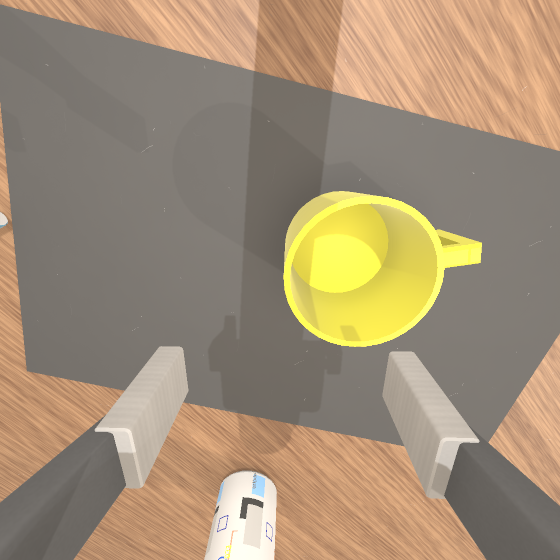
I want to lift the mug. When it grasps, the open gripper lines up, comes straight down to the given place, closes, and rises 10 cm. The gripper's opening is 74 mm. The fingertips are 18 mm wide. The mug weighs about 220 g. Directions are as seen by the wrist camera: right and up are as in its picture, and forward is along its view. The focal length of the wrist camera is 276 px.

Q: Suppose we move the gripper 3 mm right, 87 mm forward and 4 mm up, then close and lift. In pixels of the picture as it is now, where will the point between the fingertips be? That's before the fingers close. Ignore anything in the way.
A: [286, 323]

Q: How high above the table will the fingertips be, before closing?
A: 55 mm

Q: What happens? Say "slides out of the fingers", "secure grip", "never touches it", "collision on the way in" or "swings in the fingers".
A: collision on the way in
